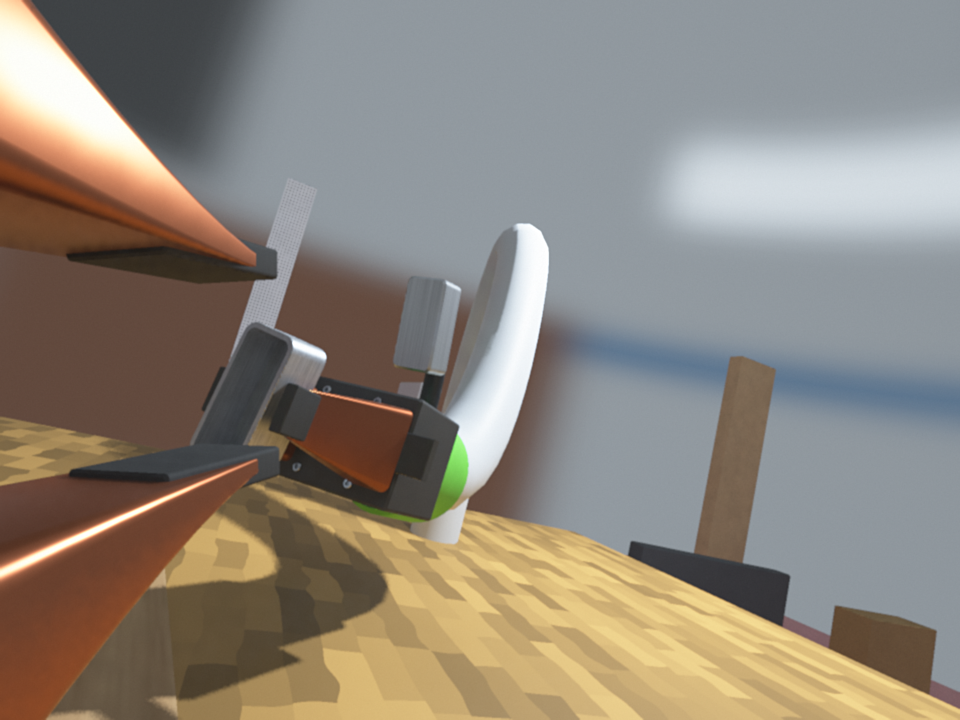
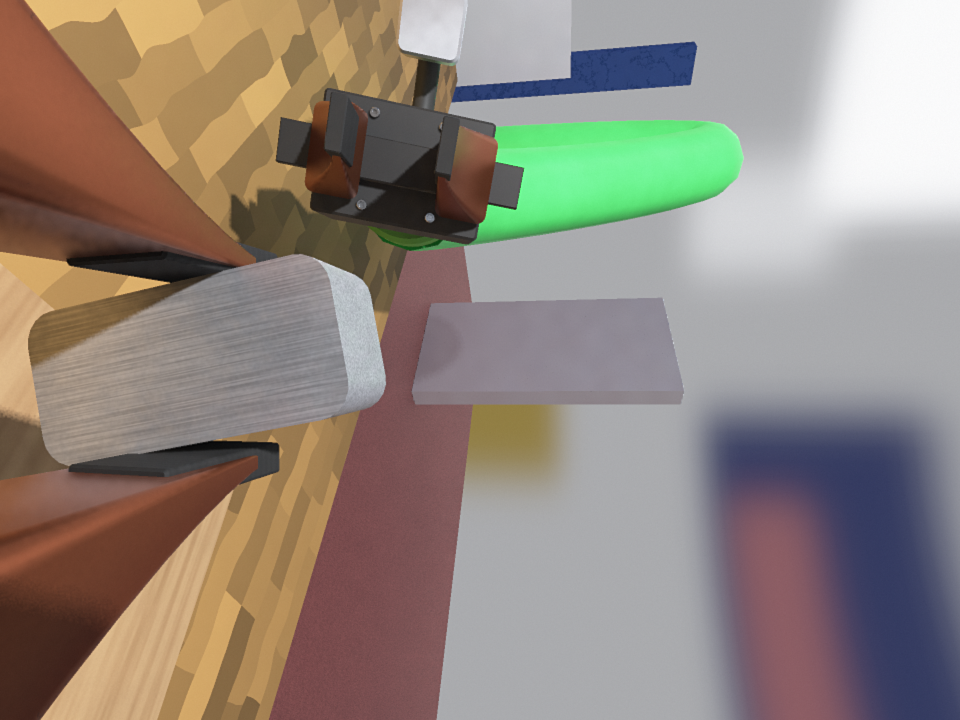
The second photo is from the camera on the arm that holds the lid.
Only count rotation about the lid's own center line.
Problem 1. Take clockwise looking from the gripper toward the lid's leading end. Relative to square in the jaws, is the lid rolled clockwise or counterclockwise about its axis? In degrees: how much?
counterclockwise, 10°
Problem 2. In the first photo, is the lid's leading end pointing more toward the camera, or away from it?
toward
